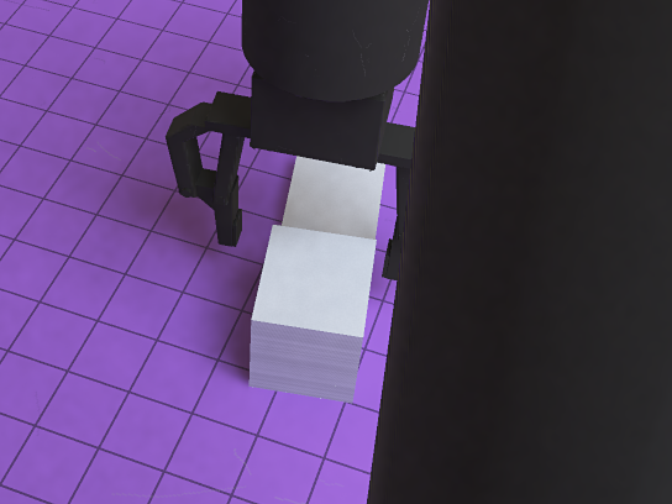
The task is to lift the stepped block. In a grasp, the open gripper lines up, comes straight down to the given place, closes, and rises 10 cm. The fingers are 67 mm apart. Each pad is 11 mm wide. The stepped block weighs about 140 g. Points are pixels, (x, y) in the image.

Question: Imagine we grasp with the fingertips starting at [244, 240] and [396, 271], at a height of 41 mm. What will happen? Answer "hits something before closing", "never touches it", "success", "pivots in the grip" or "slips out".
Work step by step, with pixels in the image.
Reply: Way in: clear.
The fingers overlap it by 6 mm from their tips.
Width at the pads: 45 mm
Once gripped, the pads press on it head-on.
Weight: about 140 g
Center of mass: [317, 287], 1 mm horizontally from the middle of where it's gripped
The pads can hold that.
Answer: success
